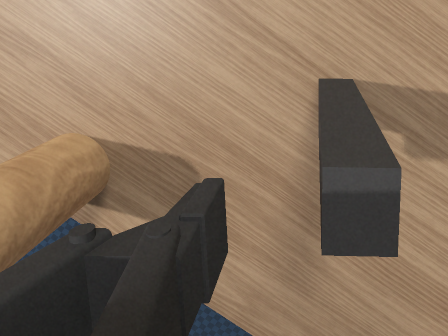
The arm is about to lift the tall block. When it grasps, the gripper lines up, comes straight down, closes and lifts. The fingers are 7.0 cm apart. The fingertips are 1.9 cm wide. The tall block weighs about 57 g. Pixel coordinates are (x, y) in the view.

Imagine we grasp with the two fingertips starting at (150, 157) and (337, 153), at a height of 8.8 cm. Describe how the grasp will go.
A finger hits the tall block on the way in.
